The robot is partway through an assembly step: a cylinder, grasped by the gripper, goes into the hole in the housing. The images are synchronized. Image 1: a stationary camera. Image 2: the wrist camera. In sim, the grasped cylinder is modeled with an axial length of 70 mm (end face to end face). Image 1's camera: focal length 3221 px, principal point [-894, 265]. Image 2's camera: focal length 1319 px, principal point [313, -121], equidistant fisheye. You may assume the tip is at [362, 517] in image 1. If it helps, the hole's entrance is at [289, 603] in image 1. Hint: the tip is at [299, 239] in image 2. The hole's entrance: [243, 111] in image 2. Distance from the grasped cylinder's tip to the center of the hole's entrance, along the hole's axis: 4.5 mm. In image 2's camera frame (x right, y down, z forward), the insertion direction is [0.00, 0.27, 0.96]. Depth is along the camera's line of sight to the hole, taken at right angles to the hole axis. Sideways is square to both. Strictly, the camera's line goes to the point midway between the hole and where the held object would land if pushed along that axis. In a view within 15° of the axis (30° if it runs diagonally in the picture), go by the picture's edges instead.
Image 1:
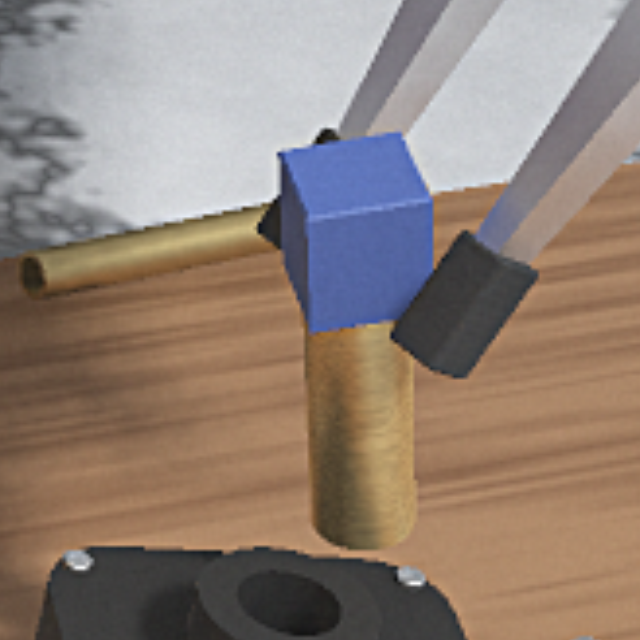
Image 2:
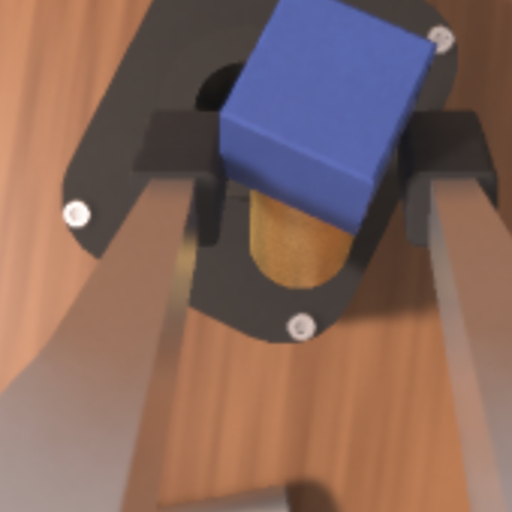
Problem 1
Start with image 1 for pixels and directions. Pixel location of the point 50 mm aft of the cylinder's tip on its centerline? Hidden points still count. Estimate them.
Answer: [356, 276]
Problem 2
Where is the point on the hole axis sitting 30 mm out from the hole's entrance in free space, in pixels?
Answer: [331, 452]
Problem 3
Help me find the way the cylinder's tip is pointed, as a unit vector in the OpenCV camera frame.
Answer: [0.24, 0.78, 0.58]
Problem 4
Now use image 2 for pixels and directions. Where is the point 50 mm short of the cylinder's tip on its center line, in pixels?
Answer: [320, 136]
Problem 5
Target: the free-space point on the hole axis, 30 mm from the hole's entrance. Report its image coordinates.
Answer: [232, 90]
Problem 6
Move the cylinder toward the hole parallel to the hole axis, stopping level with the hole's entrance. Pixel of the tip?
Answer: [300, 239]
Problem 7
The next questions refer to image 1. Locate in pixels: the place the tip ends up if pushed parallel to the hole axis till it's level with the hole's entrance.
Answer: [356, 538]
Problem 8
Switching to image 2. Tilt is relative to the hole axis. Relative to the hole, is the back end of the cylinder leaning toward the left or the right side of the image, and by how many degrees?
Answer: Toward the right side, 3 degrees
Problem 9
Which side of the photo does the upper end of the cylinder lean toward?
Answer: The right.
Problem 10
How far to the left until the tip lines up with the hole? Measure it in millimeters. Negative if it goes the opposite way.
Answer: +9.1
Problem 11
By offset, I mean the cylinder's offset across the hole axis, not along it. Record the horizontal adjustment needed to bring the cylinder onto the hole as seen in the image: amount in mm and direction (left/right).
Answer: 9.1 mm left
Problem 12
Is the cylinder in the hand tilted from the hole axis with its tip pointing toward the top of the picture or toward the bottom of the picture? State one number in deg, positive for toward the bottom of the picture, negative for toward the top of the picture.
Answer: +14
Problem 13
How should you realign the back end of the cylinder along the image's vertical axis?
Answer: Tilt it down
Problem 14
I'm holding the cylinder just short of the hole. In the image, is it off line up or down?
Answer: down
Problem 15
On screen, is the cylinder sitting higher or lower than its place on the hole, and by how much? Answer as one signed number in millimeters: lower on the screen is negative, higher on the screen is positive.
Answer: -20.7 mm
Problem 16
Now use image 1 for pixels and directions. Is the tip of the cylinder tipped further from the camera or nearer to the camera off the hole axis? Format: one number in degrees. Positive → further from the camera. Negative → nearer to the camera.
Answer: +9
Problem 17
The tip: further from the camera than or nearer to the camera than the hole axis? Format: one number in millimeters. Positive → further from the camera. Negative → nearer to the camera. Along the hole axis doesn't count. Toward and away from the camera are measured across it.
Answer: +21.5
